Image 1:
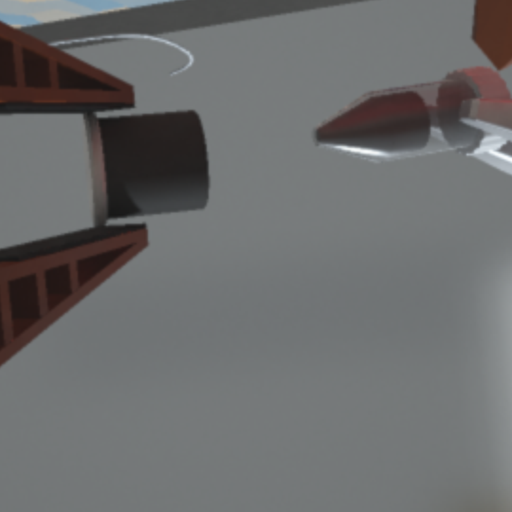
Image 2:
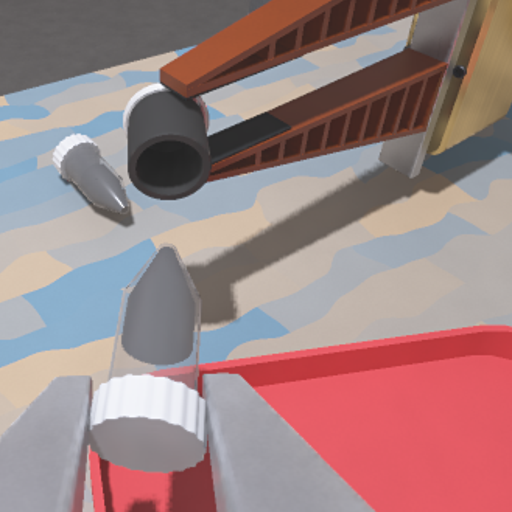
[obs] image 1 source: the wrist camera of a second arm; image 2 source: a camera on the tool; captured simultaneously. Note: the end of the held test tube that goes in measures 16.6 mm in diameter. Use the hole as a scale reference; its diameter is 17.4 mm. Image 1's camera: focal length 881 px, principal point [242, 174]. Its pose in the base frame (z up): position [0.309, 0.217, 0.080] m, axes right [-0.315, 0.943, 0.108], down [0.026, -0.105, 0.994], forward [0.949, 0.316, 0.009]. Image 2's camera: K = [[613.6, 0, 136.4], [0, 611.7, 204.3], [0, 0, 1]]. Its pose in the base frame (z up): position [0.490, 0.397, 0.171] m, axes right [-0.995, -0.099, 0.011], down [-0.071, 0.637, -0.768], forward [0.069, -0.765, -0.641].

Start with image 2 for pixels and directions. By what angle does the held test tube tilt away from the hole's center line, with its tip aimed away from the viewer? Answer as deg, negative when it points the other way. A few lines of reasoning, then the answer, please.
If it were straight, the held test tube would be seen about 44° from end-on
It's seen about 47° from end-on
Its rear end leans 47 - 44 = 3° away from the viewer, so its tip points toward the viewer
So: -3

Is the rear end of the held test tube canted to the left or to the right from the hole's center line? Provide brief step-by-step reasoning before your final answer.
Tip at [167, 249]
30 mm back along its center line: [154, 364]
If it were straight, that would be at [174, 359]
The difference has a component of 20.1 px to the left
At about 5.31 px/mm, that's 20.1 / 5.31 = 3.8 mm
Its rear end leans asin(3.8 / 30) = 7° that way, so its tip points to the right
So: left

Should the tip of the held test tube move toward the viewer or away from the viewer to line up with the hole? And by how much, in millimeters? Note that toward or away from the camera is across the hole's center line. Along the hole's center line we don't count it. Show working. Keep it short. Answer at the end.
Image 2: tip at [167, 249], hole at [169, 168]
Image 1: tip at [316, 136], hole at [199, 159]
Let g be the gap along the axis, d the offset away from image 2's camera, and s the offset to the right in image 2
s ≈ -1.8 mm
In image 2 it looks 18.1 mm out along the axis: 0.59 g + 0.81 d + 0.01 s = 18.1
In image 1 it looks 26.7 mm out along the axis: 0.99 g + 0.01 d + 0.17 s = 26.7
Solving: g = 27.3 mm, d = 2.5 mm
So: 2.5 mm toward
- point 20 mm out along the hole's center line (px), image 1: [287, 151]
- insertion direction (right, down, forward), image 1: [-0.97, 0.10, -0.22]
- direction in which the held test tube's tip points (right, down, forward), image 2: [0.12, -0.68, 0.72]
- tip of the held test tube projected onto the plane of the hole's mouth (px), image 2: [163, 176]
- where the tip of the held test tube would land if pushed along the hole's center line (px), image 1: [196, 148]

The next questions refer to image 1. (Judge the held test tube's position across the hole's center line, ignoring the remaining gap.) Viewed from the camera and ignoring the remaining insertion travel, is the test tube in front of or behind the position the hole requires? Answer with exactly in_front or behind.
behind

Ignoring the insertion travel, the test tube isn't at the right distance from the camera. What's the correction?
Bring it closer to the camera.
